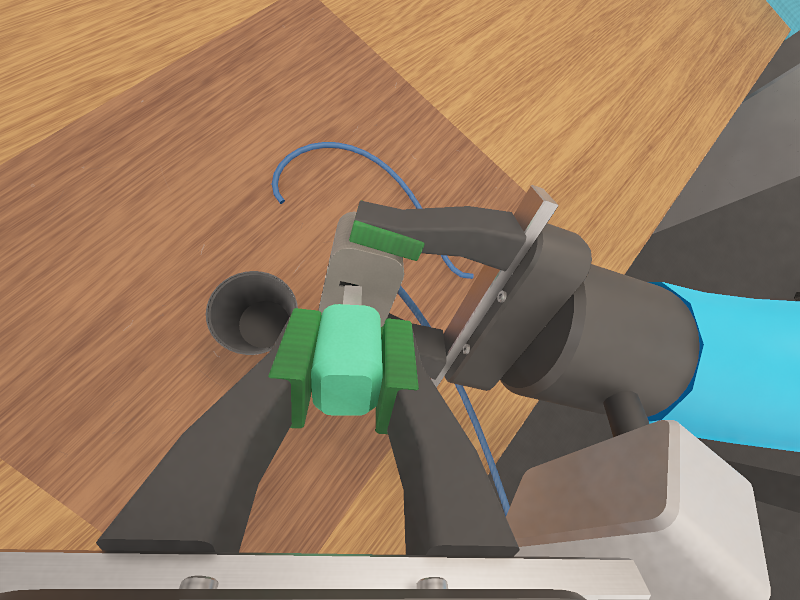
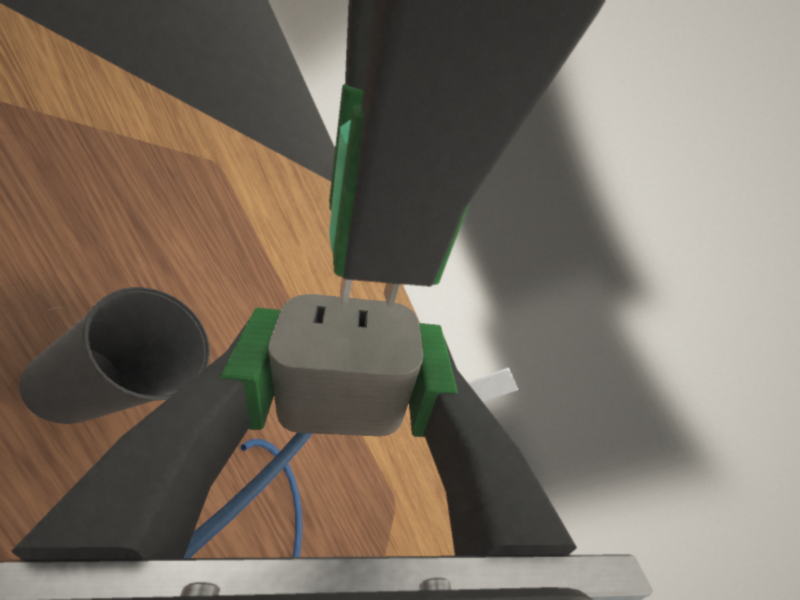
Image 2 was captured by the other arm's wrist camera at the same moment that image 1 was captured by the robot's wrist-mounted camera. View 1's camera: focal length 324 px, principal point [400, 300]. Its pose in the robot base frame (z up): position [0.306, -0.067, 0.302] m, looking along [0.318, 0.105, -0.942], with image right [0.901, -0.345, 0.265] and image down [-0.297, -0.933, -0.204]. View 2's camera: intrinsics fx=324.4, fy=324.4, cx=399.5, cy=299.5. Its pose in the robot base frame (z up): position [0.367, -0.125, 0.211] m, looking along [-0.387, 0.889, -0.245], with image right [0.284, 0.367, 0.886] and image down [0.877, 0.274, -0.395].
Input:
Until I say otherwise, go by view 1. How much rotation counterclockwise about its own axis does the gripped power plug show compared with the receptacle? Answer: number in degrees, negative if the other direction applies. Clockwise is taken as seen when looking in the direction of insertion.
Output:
11
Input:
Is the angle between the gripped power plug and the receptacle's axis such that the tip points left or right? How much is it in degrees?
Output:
Left, 1 degree
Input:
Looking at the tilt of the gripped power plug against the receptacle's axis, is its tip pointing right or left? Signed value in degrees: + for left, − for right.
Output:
1
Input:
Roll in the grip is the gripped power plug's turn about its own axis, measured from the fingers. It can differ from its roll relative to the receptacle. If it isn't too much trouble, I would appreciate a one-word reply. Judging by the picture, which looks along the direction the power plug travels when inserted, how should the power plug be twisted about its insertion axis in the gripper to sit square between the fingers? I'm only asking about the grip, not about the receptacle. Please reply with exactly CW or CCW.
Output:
CW
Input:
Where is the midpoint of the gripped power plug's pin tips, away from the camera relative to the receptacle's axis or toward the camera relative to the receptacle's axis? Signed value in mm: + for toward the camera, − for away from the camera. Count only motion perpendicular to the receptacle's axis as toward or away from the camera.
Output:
6
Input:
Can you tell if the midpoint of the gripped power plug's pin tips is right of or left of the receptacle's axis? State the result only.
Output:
Right
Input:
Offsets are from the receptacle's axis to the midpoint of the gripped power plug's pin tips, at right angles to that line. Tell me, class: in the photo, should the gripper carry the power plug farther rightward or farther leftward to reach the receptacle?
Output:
It should carry it farther leftward.
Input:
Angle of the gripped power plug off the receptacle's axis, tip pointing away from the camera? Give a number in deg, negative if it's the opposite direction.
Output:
4
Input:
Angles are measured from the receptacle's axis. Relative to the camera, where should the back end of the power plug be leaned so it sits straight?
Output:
Away from the camera
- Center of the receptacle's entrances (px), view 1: [345, 297]
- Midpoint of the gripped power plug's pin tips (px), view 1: [352, 300]
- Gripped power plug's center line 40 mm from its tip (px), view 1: [346, 384]
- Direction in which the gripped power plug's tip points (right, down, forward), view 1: [-0.08, -0.60, 0.80]
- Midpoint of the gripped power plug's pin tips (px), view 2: [366, 300]
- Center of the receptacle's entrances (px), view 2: [341, 316]
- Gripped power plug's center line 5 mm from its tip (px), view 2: [369, 286]
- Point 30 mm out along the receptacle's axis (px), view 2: [348, 224]
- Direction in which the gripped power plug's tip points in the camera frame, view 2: [-0.23, 0.76, 0.61]
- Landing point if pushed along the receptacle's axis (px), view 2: [362, 323]
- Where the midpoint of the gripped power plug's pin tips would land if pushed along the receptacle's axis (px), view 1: [354, 286]
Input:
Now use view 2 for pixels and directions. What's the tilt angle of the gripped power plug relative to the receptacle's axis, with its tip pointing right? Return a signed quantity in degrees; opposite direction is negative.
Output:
-4
